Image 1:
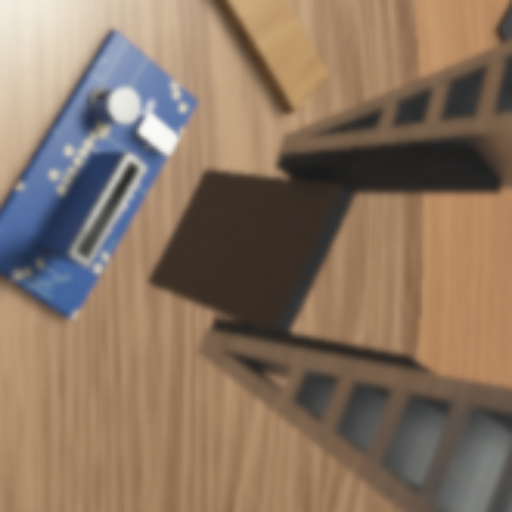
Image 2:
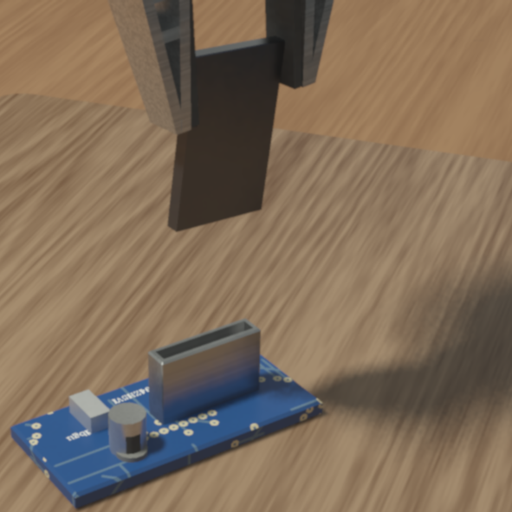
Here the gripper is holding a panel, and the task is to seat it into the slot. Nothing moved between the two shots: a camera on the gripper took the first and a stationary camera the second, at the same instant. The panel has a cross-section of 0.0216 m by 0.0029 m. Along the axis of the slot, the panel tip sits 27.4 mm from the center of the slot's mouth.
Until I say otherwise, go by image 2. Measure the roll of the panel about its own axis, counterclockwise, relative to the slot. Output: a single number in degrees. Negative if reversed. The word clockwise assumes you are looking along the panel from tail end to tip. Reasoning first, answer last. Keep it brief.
Across its tip, its midline runs from [171, 229] to [256, 207]
Matched to the slot, that would run from [168, 227] to [259, 209]
So it's rolled about 5° counterclockwise
=> 5
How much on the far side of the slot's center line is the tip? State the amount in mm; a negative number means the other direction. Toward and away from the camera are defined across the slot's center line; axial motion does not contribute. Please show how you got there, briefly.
Image 2: tip at [215, 218], slot at [204, 339]
Image 1: tip at [182, 228], slot at [109, 209]
Let g be the gap along the axis, d the offset away from image 2's camera, and s the offset to the right in image 2
s ≈ 2.0 mm
In image 2 it looks 23.9 mm out along the axis: 0.85 g + 0.53 d = 23.9
In image 1 it looks 2.1 mm across the axis (down is positive): 0.88 d + 0.47 s = 2.1
Solving: g = 27.3 mm, d = 1.3 mm
=> 1.3
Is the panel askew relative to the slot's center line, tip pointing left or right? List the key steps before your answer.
Tip at [215, 218]
30 mm back along its center line: [233, 74]
If it were straight, that would be at [215, 75]
The difference has a component of 17.4 px right
At about 5.38 px/mm, that's 17.4 / 5.38 = 3.2 mm
Its tail end leans asin(3.2 / 30) = 6° that way, so its tip points left
=> Left
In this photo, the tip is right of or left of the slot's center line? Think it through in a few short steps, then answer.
Tip at [215, 218], slot at [204, 339]
Gap along the axis ≈ 27.4 mm
Pushed straight in, it lands at [214, 336]
Its miss has a component of 9.5 px right
Scale that way ≈ 4.85 px/mm
Offset = 9.5 / 4.85 = 2.0 mm
=> Right
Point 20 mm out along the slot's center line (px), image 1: [164, 214]
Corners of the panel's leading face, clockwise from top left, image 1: [204, 168], [217, 176], [159, 289], [146, 281]
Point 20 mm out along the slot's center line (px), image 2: [205, 254]
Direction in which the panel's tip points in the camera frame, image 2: [-0.07, 0.86, 0.50]
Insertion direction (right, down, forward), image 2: [0.04, 0.86, 0.51]
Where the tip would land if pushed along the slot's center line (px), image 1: [103, 219]
